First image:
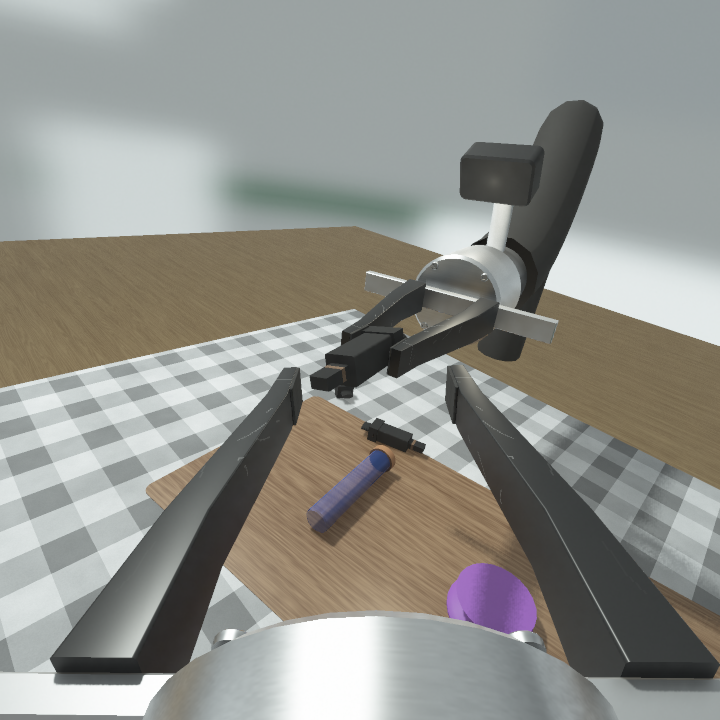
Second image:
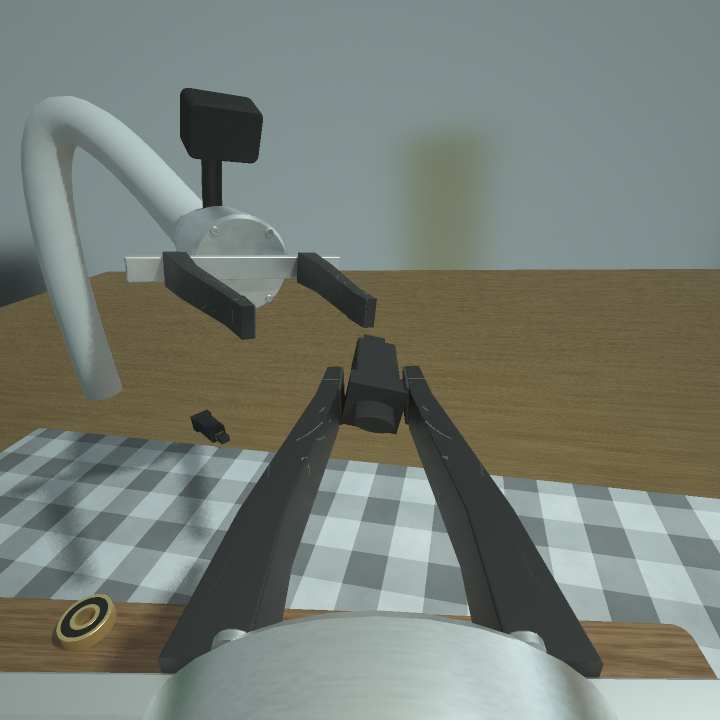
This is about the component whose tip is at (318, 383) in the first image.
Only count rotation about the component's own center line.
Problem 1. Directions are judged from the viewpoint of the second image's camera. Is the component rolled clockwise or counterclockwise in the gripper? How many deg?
Clockwise, 14 degrees

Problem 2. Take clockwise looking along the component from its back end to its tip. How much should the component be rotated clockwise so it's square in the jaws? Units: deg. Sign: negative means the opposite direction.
-14
